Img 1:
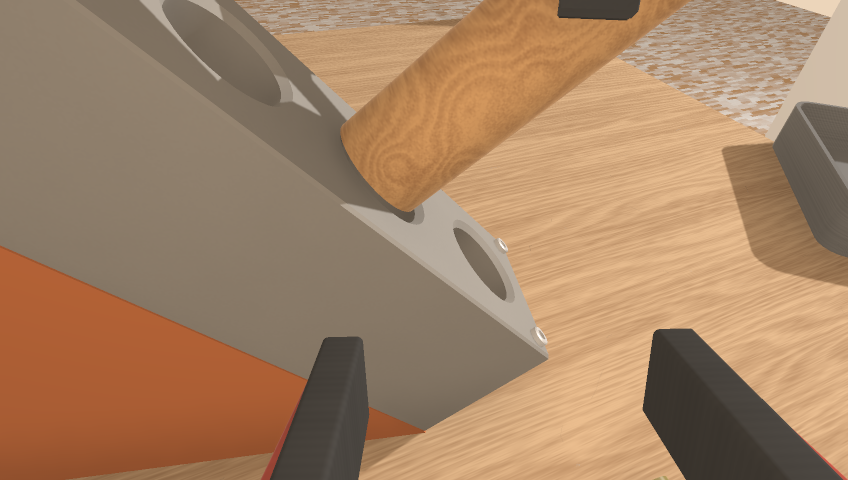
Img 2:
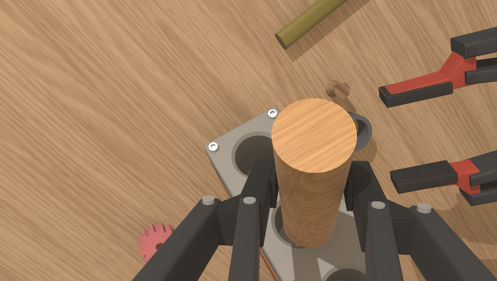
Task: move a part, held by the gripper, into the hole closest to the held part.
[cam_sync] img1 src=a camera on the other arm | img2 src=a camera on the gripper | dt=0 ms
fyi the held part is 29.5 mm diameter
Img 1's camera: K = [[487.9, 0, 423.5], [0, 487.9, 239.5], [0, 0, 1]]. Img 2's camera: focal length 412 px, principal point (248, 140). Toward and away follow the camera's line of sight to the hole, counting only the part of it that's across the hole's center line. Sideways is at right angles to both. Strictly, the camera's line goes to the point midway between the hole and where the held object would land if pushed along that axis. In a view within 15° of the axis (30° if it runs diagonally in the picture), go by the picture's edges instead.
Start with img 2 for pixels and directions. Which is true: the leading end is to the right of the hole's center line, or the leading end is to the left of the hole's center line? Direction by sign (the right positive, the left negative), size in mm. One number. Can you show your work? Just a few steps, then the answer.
Leading end at (308, 222), hole at (299, 219)
Gap along the axis ≈ 2.0 mm
Pushed straight in, it lands at (308, 223)
Its miss has a component of 8.5 px to the right
Scale that way ≈ 1.71 px/mm
Offset = 8.5 / 1.71 = 5.0 mm
So: 5.0

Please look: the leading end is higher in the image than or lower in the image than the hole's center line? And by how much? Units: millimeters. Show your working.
Leading end at (308, 222), hole at (299, 219)
Gap along the axis ≈ 2.0 mm
Pushed straight in, it lands at (308, 223)
Its miss has a component of 4.2 px toward the bottom of the picture
Scale that way ≈ 1.67 px/mm
Offset = 4.2 / 1.67 = 2.5 mm
So: 2.5 mm lower

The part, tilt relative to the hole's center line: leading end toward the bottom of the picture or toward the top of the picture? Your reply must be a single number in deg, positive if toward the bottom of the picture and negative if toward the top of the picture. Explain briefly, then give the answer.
Leading end at (308, 222)
50 mm back along its center line: (310, 193)
If it were straight, that would be at (310, 195)
The difference has a component of 2.3 px toward the top of the picture
At about 2.01 px/mm, that's 2.3 / 2.01 = 1.1 mm
Its tail end leans asin(1.1 / 50) = 1° that way, so its leading end points toward the bottom of the picture
So: 1

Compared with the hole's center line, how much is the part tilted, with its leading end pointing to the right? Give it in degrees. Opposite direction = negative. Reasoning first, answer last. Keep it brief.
Leading end at (308, 222)
50 mm back along its center line: (310, 193)
If it were straight, that would be at (310, 195)
The difference has a component of 0.5 px to the left
At about 2.12 px/mm, that's 0.5 / 2.12 = 0.2 mm
Its tail end leans asin(0.2 / 50) = 0° that way
So: 0
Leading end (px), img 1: (379, 167)
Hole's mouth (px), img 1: (384, 175)
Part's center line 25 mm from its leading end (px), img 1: (451, 108)
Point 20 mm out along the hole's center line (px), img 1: (438, 130)
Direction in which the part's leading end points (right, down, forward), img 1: [-0.77, 0.55, 0.33]
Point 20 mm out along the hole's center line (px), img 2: (299, 209)
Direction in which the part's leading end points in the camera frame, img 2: [0.11, 0.46, 0.88]
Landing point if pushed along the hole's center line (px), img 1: (374, 171)
